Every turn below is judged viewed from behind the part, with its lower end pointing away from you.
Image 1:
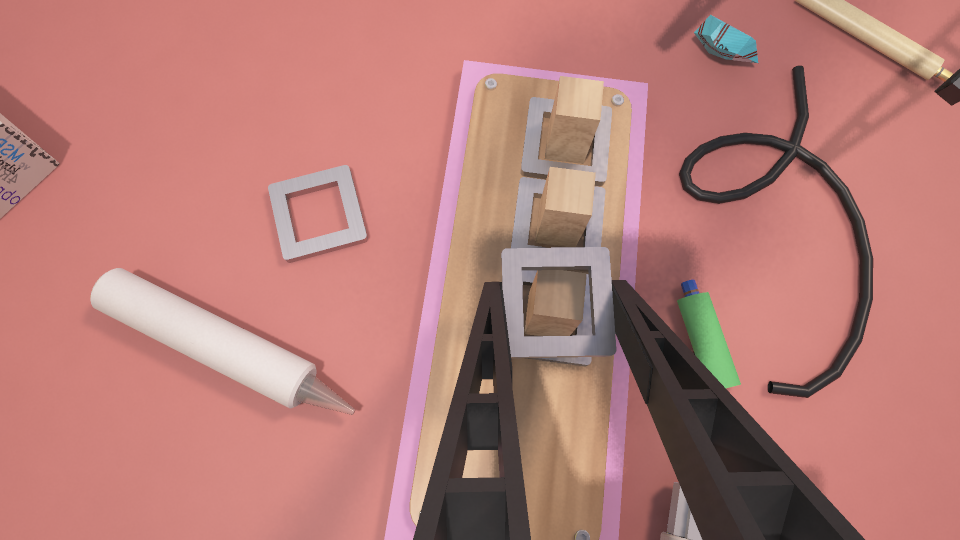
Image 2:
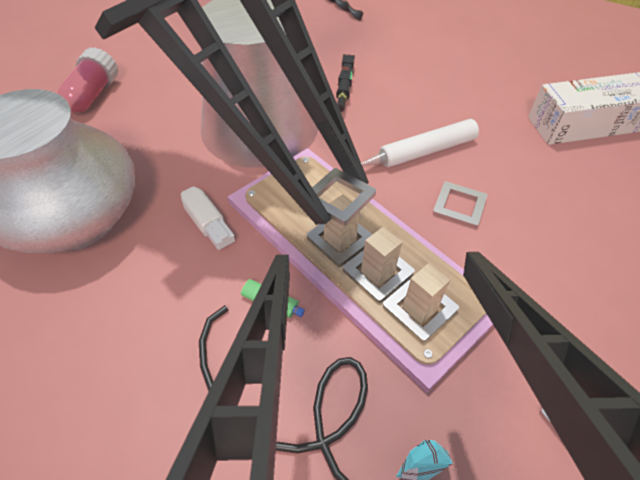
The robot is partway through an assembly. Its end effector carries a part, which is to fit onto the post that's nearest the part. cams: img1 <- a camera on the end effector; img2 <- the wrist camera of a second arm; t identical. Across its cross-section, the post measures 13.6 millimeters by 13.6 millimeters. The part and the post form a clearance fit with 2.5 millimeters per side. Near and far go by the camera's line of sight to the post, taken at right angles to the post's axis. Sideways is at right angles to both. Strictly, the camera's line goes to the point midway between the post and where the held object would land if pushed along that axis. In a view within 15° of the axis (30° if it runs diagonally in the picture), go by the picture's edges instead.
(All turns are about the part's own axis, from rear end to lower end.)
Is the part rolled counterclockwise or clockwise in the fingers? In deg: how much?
0°

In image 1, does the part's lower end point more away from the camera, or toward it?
away

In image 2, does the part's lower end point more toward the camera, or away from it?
away
